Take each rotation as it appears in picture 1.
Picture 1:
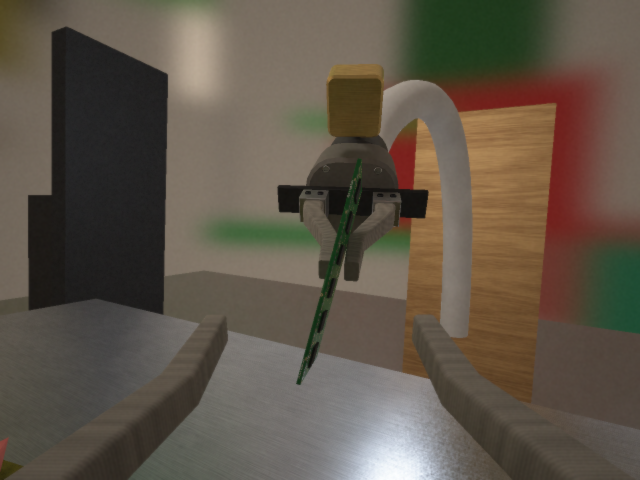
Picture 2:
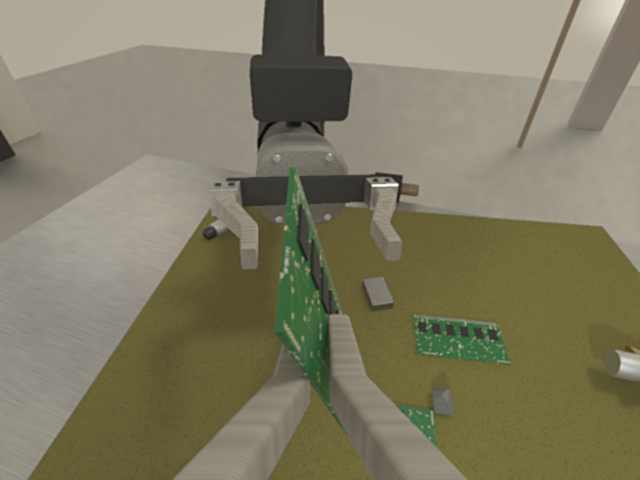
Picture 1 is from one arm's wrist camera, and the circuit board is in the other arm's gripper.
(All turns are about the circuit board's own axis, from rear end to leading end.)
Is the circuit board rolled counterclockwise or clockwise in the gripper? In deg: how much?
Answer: Clockwise, 11.7°

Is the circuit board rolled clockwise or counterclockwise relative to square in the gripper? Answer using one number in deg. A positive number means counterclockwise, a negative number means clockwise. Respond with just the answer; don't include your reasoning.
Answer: -11.7

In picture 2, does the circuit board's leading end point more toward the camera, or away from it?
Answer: Away
